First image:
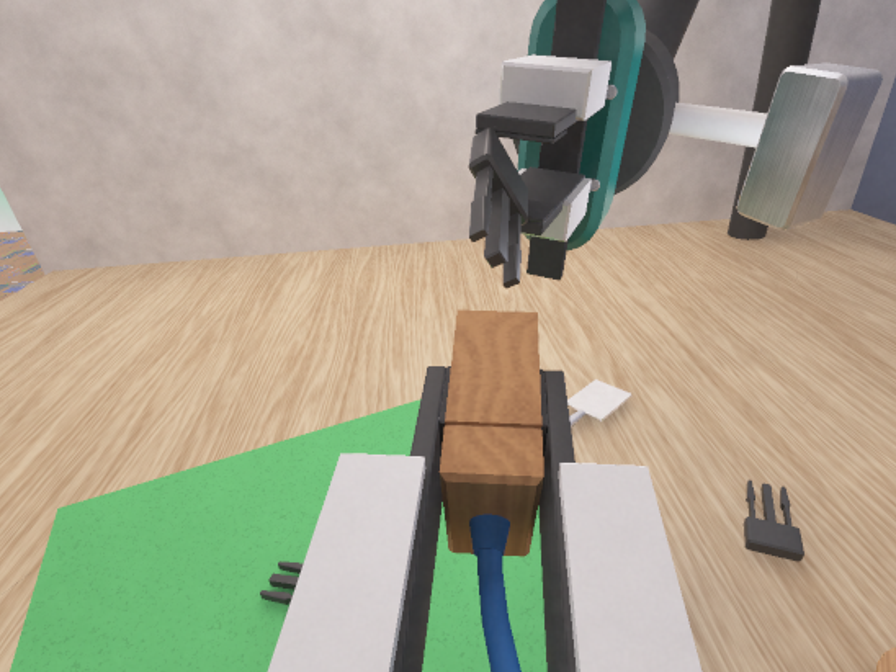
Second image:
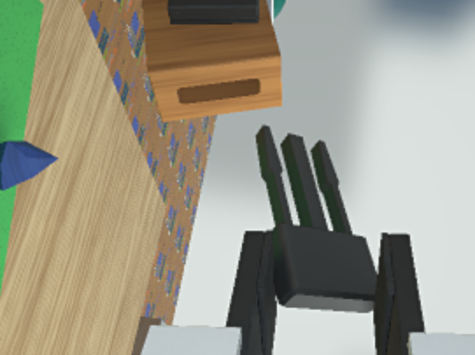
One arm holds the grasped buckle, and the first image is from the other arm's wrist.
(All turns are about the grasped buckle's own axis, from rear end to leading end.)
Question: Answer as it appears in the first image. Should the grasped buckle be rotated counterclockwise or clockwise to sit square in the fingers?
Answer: clockwise

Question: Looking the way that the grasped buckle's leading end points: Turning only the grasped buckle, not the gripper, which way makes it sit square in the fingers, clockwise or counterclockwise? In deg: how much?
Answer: 33° counterclockwise

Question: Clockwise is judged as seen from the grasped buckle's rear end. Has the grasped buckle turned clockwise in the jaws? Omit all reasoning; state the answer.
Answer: yes

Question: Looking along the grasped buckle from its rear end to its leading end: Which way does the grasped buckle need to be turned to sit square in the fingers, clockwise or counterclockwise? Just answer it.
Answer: counterclockwise

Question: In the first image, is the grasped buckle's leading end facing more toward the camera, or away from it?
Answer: toward
